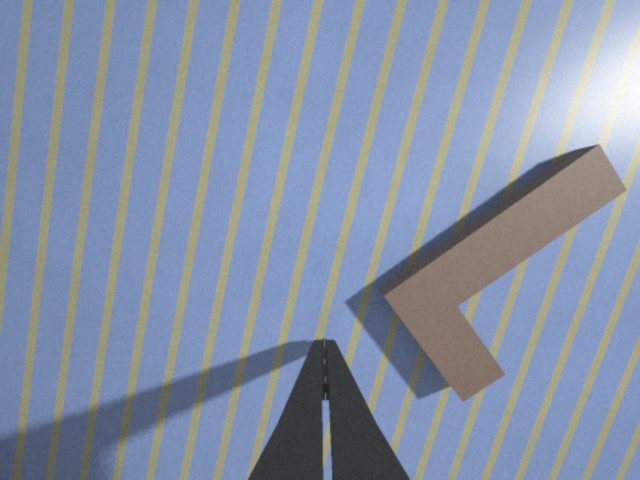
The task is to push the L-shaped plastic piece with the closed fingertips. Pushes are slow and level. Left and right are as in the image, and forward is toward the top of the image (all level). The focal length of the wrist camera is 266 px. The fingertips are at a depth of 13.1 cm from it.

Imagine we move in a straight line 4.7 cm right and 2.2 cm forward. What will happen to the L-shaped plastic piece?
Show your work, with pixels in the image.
The push goes from [324, 344] to [422, 302].
In the image, it goes mostly right.
The center of mass is at [482, 272].
The push's line passes through the center of mass.
Pushing right, through the center of mass, slides it with almost no turn.
Answer: It slides along with almost no turn.

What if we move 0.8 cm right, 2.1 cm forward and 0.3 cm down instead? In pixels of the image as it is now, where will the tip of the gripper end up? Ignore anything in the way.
[339, 300]

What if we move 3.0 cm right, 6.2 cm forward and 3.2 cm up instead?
[414, 221]

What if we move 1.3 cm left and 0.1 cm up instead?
[297, 345]
